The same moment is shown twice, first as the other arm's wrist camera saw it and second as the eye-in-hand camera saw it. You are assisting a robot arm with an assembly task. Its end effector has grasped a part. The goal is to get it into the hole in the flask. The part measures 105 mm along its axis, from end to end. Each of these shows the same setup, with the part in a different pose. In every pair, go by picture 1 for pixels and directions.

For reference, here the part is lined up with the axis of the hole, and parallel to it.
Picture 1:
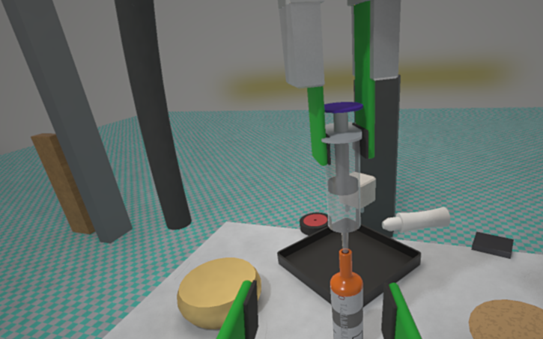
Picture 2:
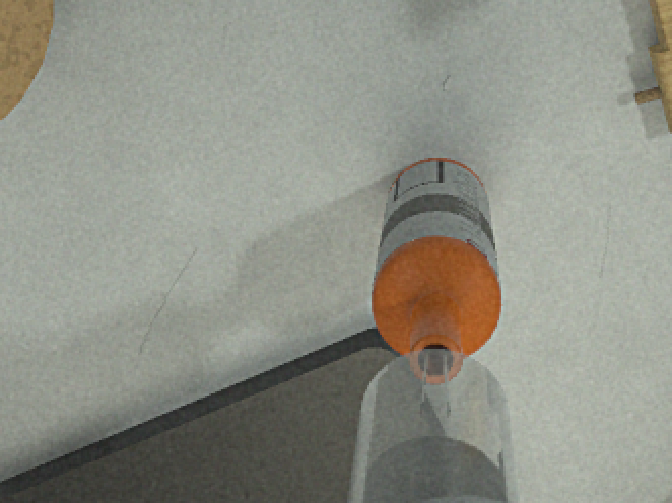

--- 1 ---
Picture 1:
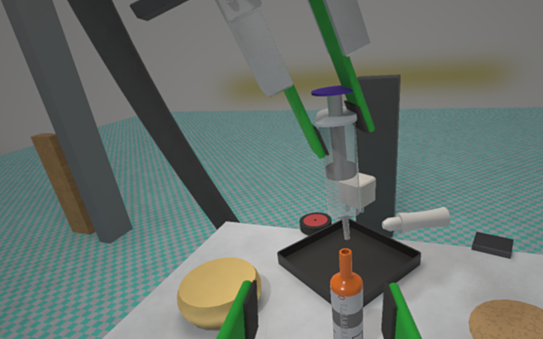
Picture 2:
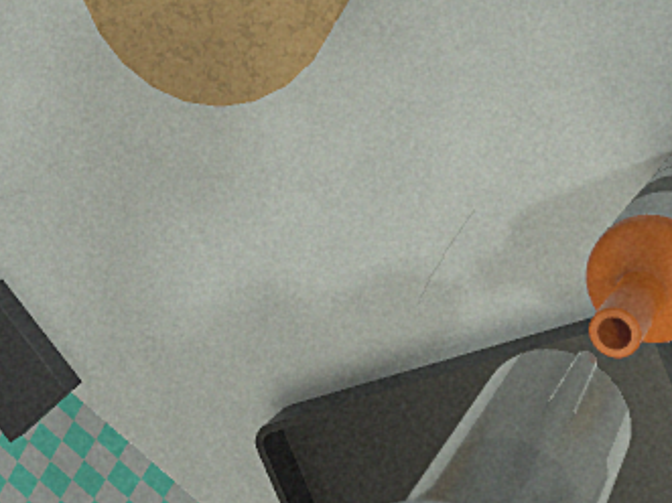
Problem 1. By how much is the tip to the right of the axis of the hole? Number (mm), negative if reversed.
1.6
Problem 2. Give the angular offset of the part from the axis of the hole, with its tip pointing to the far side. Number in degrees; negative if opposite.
1

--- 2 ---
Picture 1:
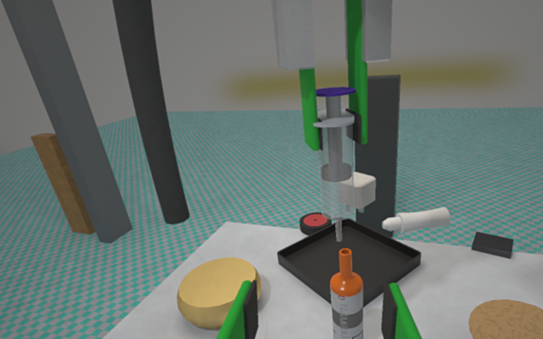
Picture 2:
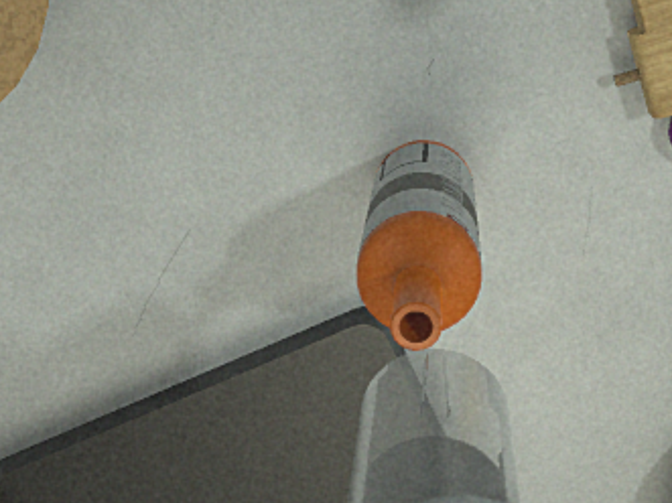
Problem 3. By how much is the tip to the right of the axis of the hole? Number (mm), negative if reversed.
-4.1
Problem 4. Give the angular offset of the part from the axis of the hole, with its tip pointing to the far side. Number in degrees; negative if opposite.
0

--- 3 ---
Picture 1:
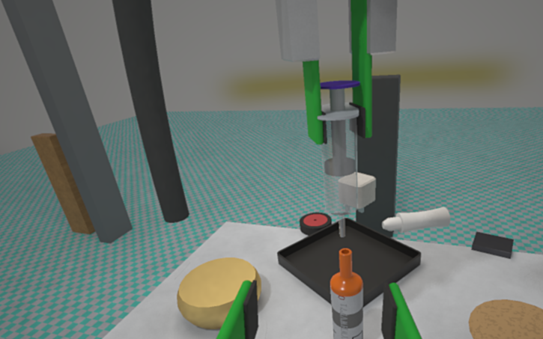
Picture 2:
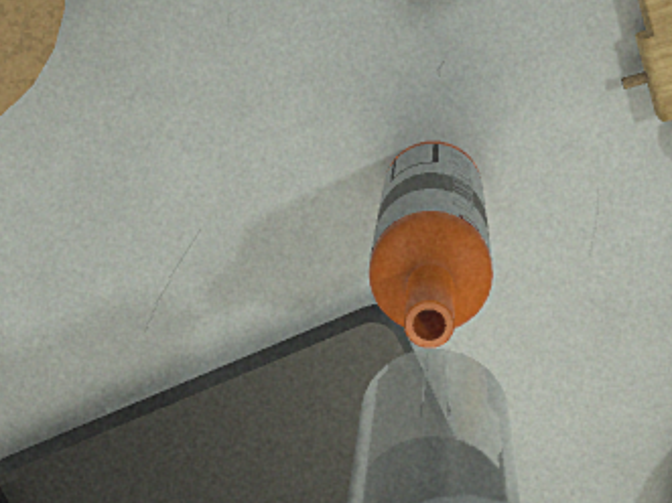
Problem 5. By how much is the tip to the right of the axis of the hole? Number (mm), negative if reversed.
-1.6
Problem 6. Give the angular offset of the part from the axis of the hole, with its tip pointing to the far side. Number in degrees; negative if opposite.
0

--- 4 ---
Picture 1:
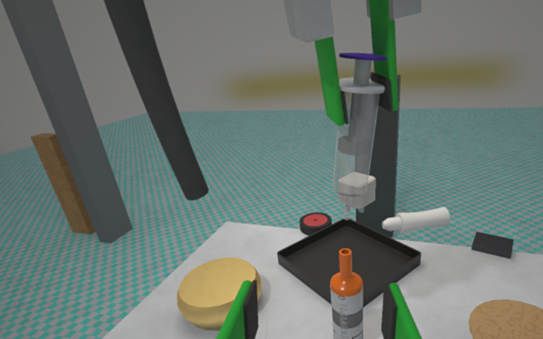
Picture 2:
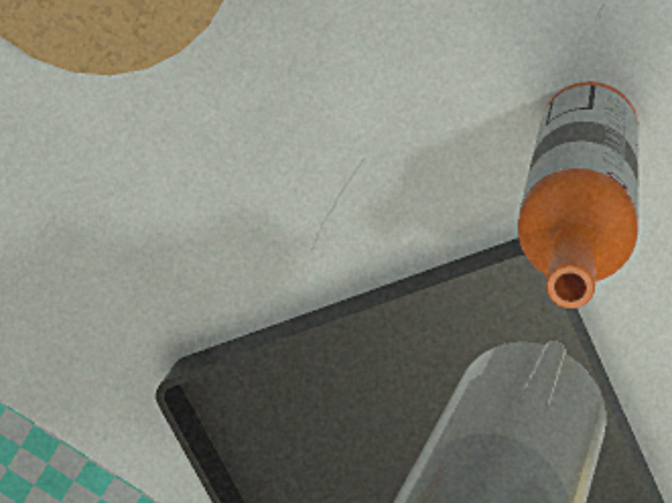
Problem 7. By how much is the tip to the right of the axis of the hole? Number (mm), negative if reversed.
1.6
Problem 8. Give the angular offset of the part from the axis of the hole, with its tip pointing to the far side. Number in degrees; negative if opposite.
2

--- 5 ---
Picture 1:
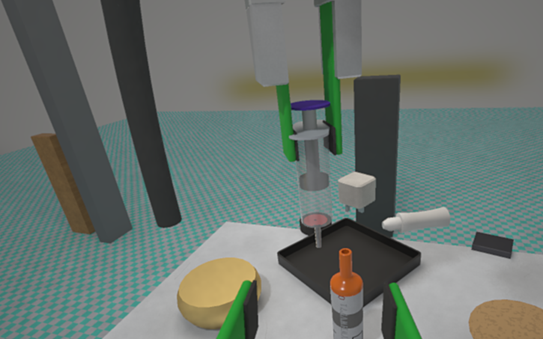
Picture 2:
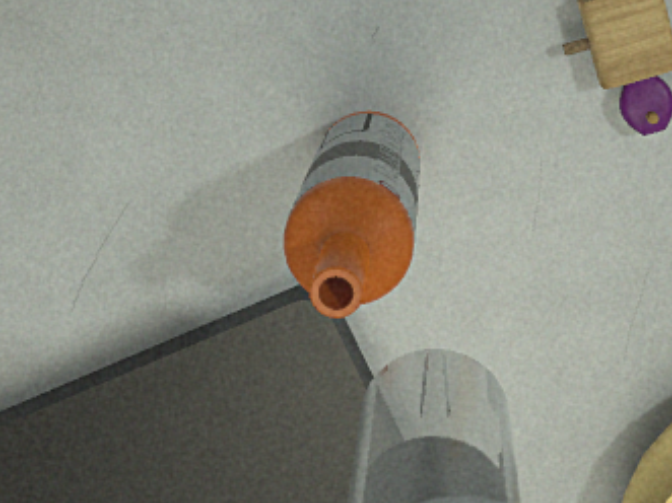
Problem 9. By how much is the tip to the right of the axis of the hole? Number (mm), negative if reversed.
-19.2
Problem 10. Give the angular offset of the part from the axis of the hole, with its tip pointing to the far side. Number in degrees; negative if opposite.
0
